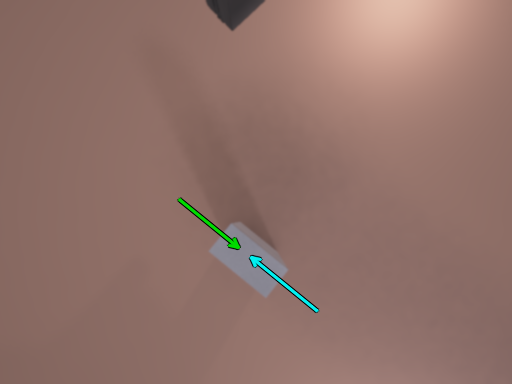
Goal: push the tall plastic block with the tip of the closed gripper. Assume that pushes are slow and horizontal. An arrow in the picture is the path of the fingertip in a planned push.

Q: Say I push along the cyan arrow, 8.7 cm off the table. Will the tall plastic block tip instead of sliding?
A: Yes.
